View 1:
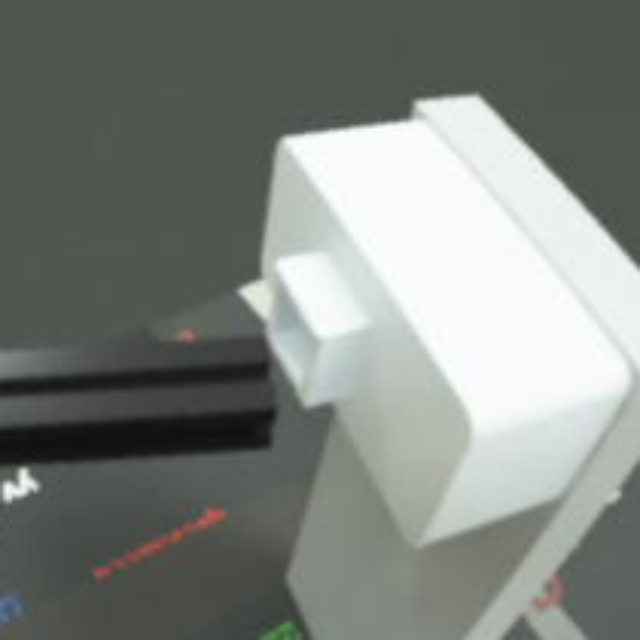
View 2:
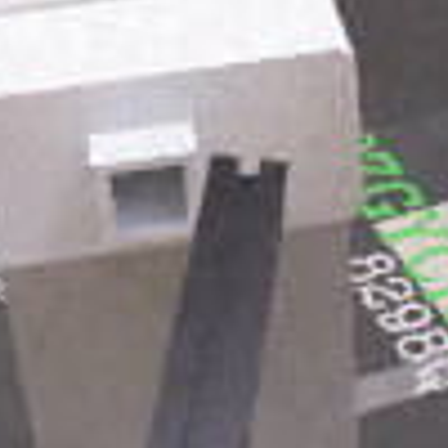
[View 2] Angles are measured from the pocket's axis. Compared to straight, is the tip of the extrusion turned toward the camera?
Yes
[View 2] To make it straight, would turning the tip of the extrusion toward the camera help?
No
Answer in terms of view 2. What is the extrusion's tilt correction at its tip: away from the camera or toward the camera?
The tip needs 1.8° away from the camera.
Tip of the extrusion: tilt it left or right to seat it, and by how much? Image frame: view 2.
Left by 13.9°
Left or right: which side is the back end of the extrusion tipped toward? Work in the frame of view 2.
Left
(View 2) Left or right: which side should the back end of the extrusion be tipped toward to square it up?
Right
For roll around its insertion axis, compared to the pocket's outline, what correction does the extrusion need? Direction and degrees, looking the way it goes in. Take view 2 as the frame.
Counterclockwise 7.4°
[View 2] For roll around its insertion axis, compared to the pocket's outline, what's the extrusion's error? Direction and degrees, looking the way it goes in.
Clockwise 7.4°
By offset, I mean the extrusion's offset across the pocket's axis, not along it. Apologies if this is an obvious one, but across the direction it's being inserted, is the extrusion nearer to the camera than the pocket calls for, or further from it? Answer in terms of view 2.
nearer
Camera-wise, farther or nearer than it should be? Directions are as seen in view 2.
Nearer
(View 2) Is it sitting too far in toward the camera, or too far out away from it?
Too far in toward the camera
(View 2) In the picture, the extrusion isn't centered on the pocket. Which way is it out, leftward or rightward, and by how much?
Rightward, 13.3 mm
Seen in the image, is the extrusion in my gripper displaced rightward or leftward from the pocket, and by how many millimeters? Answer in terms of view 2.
Rightward, 13.3 mm
